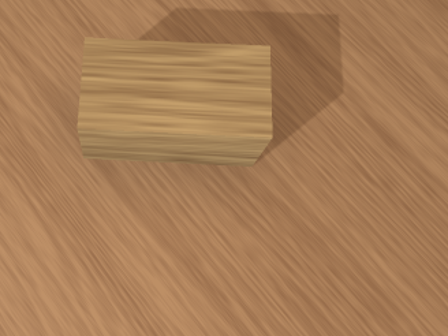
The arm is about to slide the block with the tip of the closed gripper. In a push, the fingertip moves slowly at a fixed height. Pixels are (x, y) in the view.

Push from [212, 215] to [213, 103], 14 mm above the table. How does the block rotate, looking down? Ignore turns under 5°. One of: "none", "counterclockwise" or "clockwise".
counterclockwise
